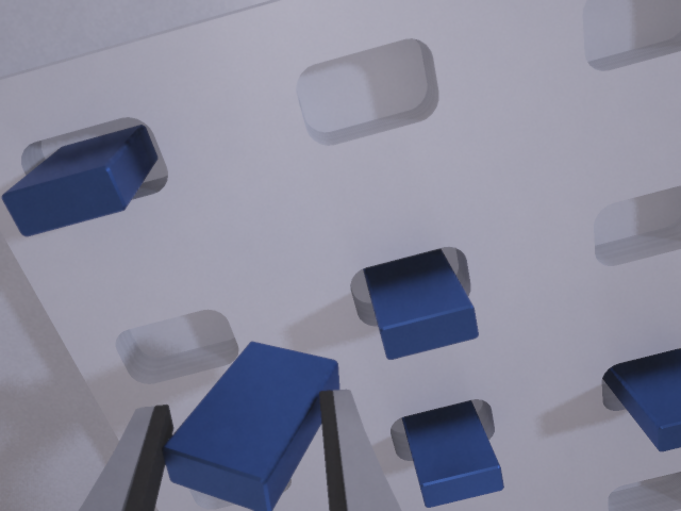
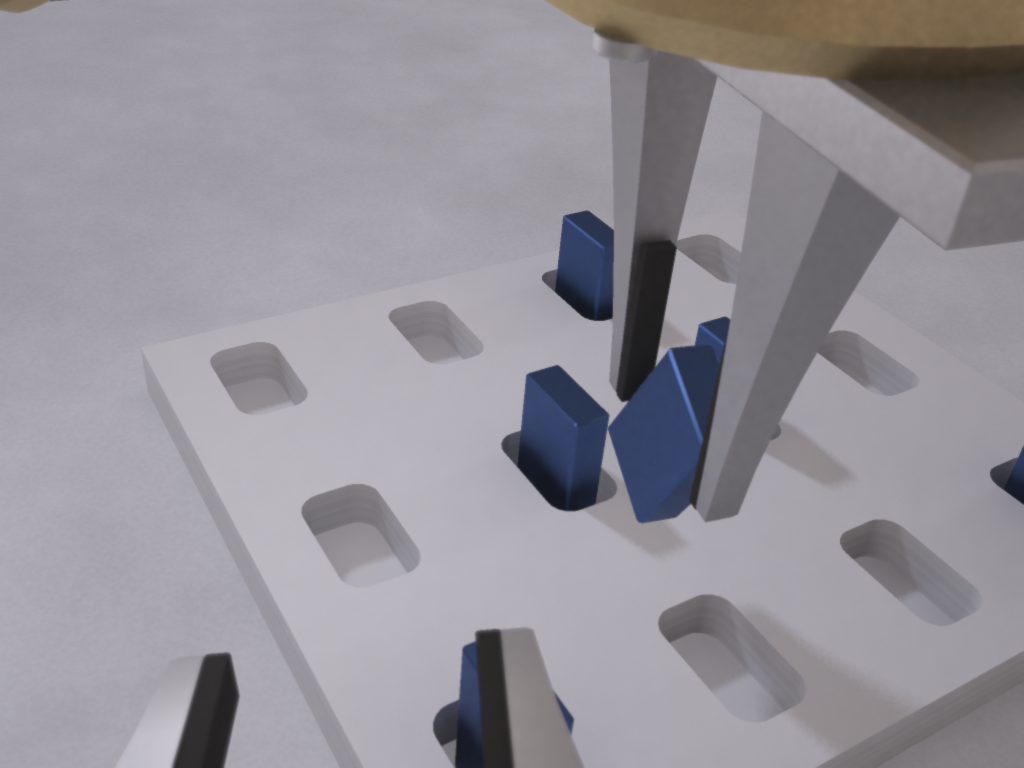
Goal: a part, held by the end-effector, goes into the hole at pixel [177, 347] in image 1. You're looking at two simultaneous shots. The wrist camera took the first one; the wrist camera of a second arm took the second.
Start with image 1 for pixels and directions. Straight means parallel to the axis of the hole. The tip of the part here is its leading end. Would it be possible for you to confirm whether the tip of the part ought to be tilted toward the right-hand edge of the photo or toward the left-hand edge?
It ought to be tilted toward the left-hand edge.
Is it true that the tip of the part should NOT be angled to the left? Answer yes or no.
no
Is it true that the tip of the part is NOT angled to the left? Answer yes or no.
yes
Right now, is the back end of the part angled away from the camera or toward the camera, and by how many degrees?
Away from the camera, 10 degrees
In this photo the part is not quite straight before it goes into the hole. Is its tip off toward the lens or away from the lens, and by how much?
Toward the lens, 10°
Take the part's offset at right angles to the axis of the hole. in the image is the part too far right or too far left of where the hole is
too far right
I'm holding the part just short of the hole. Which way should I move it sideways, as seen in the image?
Left.
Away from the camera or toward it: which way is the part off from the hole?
toward
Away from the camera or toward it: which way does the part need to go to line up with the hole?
away
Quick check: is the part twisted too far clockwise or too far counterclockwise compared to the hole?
clockwise
